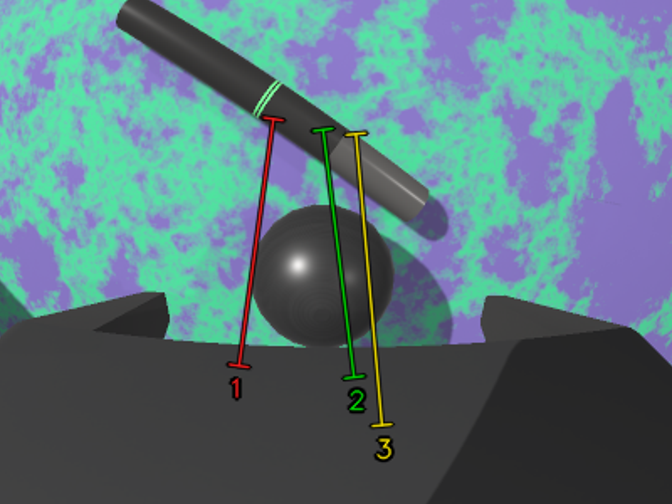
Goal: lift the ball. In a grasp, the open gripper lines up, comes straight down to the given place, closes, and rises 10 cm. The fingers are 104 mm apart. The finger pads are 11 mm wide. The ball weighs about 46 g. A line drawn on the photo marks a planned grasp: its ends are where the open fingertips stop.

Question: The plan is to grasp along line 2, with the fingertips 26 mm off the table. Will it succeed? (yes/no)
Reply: yes
